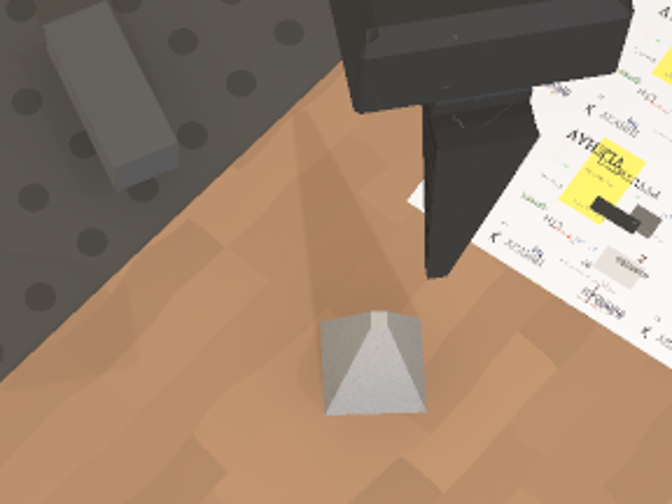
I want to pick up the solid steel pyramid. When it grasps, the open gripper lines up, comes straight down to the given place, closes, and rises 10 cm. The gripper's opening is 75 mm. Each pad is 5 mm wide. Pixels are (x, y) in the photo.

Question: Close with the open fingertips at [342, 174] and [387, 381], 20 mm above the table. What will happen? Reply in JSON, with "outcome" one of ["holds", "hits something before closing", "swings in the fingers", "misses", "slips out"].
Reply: {"outcome": "holds"}
